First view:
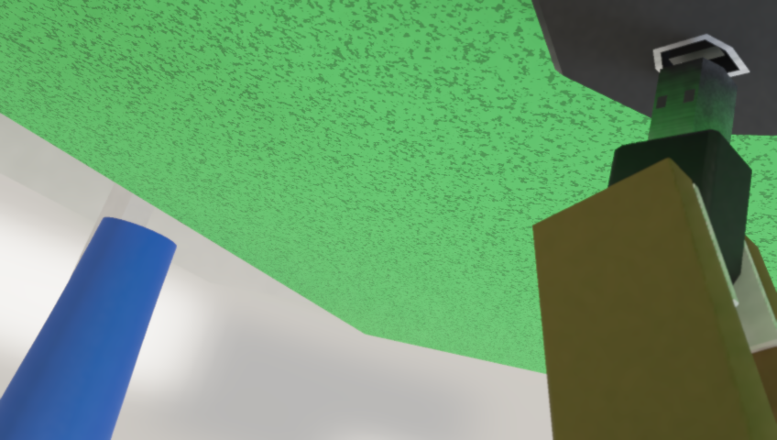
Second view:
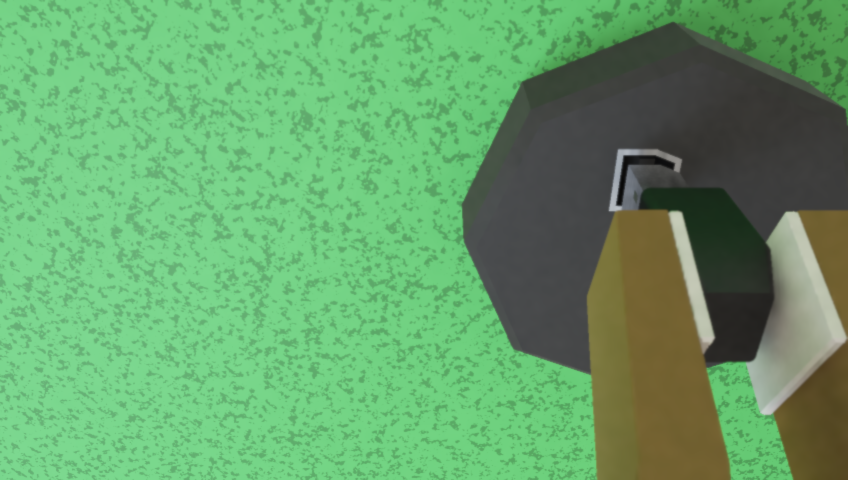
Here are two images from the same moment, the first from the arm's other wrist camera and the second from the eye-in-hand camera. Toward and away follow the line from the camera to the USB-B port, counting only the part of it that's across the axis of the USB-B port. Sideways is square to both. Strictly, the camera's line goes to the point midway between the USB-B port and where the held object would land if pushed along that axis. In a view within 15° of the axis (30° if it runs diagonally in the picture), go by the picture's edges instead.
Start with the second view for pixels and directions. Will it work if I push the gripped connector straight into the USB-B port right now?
Yes. It's lined up and straight, so guide it straight in.
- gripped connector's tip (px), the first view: (694, 77)
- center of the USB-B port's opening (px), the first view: (695, 62)
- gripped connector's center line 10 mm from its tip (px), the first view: (683, 142)
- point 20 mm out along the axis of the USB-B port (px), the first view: (675, 196)
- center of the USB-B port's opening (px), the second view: (645, 181)
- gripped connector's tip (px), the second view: (649, 189)
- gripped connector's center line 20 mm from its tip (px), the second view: (693, 265)
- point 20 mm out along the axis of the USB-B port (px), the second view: (687, 253)
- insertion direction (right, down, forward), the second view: [0.02, -0.52, 0.86]
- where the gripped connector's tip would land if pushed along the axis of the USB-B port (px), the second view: (645, 181)
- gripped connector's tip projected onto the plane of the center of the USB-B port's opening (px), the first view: (696, 61)
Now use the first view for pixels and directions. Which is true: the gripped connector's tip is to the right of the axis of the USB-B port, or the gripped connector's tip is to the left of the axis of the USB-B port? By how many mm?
0.1 mm right
